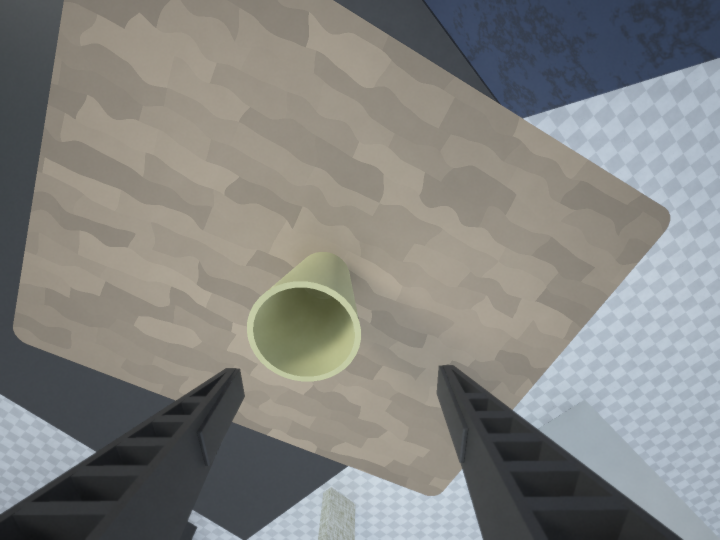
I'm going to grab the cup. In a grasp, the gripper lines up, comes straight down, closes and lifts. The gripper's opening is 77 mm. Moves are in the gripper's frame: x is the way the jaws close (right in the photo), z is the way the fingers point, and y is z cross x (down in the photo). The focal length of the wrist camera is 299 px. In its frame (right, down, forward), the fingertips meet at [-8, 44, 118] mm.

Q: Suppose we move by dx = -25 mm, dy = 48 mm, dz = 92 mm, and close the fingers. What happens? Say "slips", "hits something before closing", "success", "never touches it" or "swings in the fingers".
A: slips

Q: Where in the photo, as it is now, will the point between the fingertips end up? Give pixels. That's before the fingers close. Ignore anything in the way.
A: [317, 350]

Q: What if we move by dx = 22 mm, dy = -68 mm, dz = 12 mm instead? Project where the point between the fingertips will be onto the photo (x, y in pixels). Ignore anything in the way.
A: [394, 200]

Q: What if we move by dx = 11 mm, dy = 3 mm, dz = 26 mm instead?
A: [366, 349]

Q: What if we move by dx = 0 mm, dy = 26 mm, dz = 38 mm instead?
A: [346, 374]

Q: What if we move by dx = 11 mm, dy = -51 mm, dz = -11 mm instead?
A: [367, 267]

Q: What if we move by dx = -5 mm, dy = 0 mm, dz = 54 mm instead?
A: [336, 316]

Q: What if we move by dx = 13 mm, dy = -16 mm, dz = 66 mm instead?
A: [368, 282]

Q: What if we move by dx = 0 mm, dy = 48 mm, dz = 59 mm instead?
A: [349, 381]

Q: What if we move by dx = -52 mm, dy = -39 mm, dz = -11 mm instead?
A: [170, 306]
